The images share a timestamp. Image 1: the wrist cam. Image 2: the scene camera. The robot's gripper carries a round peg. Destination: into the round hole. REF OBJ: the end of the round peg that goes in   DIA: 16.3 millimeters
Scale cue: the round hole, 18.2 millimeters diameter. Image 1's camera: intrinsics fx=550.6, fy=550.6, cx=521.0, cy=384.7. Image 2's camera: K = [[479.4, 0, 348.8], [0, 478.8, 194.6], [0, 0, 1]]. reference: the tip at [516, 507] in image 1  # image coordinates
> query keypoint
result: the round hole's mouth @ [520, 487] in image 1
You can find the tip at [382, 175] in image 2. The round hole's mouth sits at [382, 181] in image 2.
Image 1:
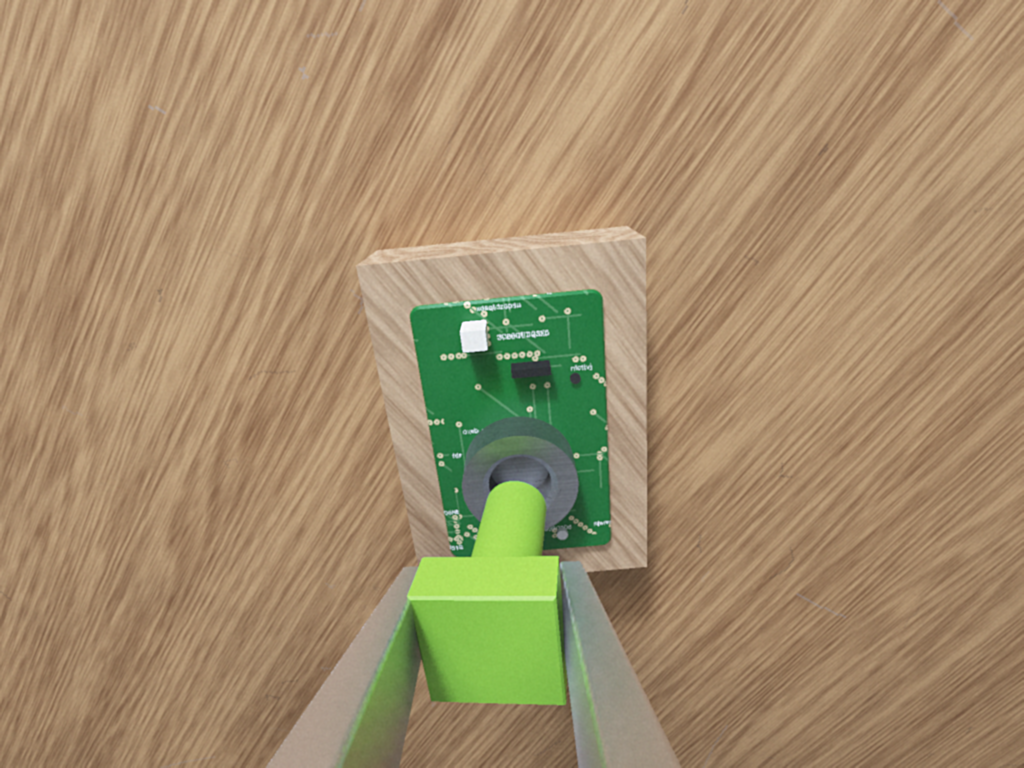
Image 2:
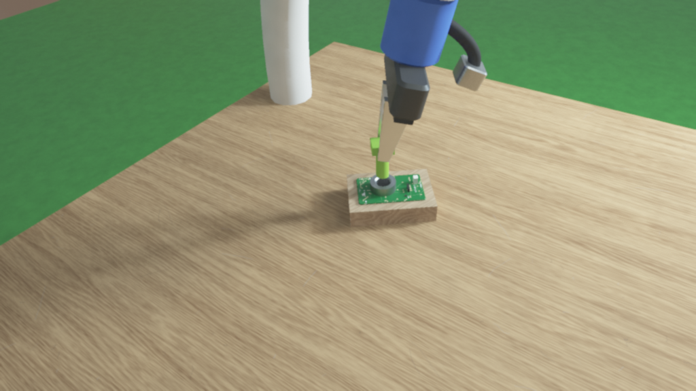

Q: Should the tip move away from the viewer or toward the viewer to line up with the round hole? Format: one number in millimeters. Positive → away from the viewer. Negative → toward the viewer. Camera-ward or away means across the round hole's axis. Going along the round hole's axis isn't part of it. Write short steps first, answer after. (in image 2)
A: Image 2: tip at [382, 175], round hole at [382, 181]
Image 1: tip at [516, 507], round hole at [520, 487]
Let g be the gap along the axis, d the offset away from image 2's camera, and s the offset to the right in image 2
s ≈ -0.6 mm
In image 2 it looks 7.5 mm out along the axis: 0.78 g + 0.63 d = 7.5
In image 1 it looks -1.2 mm across the axis (right is positive): -1.0 d + 0.04 s = -1.2
Solving: g = 8.7 mm, d = 1.2 mm
Answer: -1.2
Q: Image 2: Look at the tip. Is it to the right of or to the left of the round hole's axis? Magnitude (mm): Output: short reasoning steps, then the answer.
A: Tip at [382, 175], round hole at [382, 181]
Gap along the axis ≈ 8.7 mm
Pushed straight in, it lands at [382, 180]
Its miss has a component of 0.5 px to the left
Scale that way ≈ 0.78 px/mm
Offset = 0.5 / 0.78 = 0.6 mm
Answer: left, 0.6 mm
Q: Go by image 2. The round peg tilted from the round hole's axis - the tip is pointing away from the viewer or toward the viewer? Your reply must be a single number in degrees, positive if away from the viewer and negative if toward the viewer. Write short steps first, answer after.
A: If it were straight, the round peg would be seen about 52° from end-on
It's seen about 59° from end-on
Its tail end leans 59 - 52 = 7° away from the viewer, so its tip points toward the viewer
Answer: -7
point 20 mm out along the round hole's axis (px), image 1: [521, 531]
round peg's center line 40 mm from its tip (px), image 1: [494, 622]
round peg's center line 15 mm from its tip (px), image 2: [382, 165]
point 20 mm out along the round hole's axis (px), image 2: [382, 168]
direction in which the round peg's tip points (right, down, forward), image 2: [0.04, 0.83, 0.56]
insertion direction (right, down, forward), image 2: [0.05, 0.76, 0.65]
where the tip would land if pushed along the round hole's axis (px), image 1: [516, 489]
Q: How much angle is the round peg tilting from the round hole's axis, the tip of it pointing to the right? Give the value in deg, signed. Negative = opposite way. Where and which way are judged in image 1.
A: +7
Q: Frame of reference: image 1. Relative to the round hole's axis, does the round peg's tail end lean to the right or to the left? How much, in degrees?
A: left, 7°
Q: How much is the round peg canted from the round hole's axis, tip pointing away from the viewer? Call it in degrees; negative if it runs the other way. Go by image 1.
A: 0
